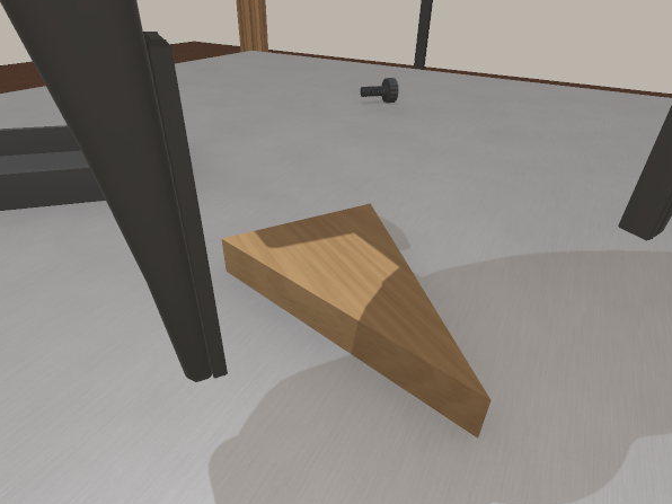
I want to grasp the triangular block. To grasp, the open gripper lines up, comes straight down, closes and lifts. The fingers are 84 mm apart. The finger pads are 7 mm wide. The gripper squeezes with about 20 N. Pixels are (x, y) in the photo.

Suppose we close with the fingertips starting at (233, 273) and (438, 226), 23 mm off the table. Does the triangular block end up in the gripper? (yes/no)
no
